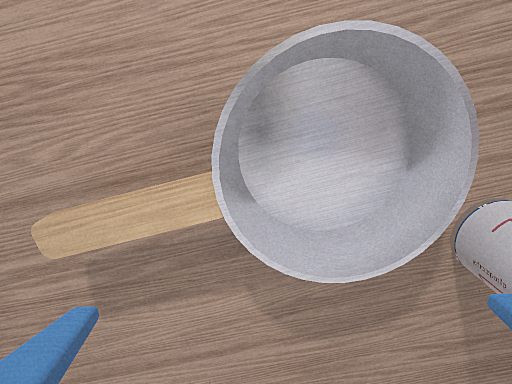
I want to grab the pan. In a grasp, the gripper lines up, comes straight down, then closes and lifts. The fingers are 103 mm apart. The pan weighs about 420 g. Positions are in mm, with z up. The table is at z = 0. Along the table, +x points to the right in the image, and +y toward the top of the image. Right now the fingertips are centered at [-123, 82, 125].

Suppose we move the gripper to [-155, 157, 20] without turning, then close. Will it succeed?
No.

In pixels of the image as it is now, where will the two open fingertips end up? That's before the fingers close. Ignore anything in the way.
[104, 47] and [310, 42]
